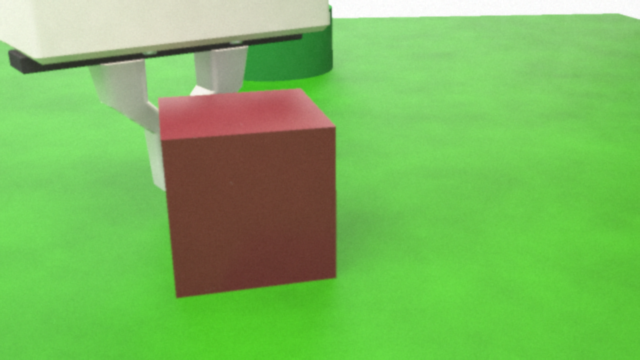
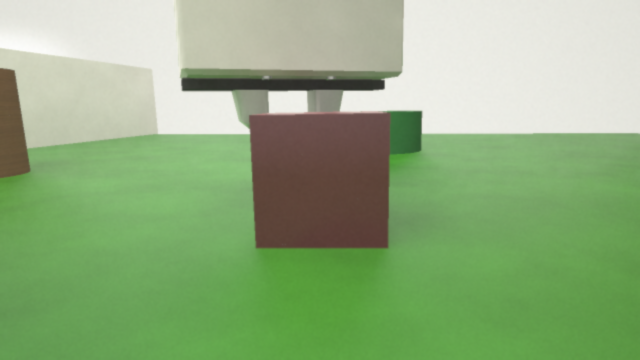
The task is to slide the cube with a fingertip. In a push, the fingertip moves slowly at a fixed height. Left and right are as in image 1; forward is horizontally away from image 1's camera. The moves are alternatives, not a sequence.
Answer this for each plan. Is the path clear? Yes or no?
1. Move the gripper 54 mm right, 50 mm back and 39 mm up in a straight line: No
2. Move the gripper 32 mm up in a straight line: Yes
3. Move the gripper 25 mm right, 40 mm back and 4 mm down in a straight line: No
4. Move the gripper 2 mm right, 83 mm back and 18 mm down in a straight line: No
